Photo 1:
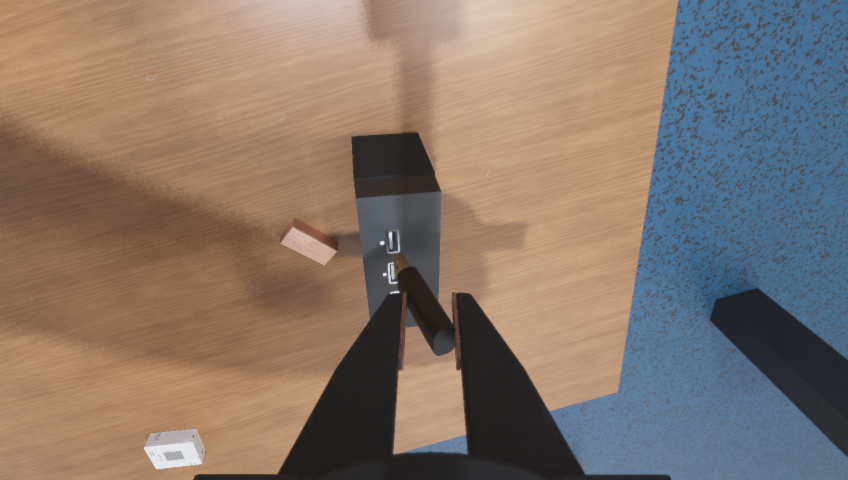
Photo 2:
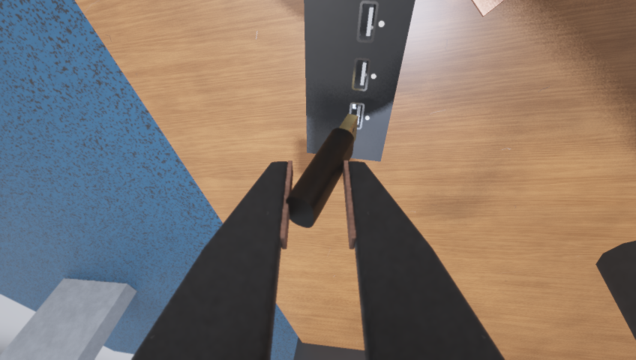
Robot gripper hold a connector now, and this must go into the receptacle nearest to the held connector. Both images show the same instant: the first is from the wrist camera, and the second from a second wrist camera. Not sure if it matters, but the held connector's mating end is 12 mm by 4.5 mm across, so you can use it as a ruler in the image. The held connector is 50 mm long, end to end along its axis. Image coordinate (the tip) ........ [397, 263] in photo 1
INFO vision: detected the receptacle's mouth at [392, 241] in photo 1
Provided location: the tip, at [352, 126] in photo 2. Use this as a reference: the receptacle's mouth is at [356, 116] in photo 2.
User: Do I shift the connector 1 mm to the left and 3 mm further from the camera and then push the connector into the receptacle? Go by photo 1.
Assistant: No. That move goes the wrong way. Tilt the connector's back end 14 degrees to the left, pivoting on its tip. Move the connector 1 mm to the left and 3 mm nearer to the camera. Then guide it straight in.

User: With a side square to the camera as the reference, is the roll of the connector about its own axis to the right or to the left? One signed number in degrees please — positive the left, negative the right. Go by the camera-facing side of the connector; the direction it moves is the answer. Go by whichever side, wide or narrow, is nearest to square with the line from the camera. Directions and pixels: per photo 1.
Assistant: -21
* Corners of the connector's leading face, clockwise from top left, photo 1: [392, 254], [401, 251], [403, 272], [394, 274]
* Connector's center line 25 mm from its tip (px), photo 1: [418, 298]
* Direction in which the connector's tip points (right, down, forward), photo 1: [-0.39, -0.53, 0.75]
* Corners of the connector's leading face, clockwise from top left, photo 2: [348, 113], [358, 115], [356, 139], [346, 136]
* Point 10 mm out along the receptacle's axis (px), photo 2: [354, 128]
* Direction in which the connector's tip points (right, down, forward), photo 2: [0.40, -0.65, 0.64]
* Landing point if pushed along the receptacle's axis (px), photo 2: [354, 110]
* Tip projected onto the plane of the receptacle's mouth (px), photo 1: [394, 246]

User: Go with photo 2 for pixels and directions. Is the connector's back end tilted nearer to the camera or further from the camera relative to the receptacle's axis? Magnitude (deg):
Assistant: 1 degree further

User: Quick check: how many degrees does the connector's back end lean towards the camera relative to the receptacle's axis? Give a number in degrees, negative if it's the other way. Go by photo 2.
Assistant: -1
